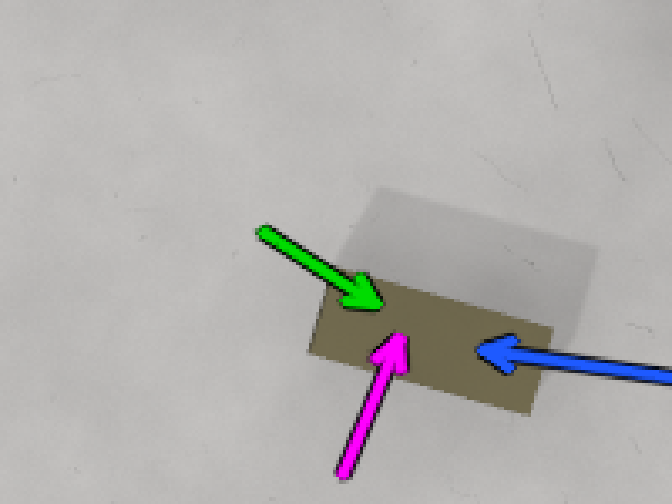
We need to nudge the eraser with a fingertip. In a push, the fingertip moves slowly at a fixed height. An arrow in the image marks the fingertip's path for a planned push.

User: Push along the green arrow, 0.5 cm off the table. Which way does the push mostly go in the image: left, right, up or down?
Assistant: right

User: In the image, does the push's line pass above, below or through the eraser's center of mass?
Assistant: Through it

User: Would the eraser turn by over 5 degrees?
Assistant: No
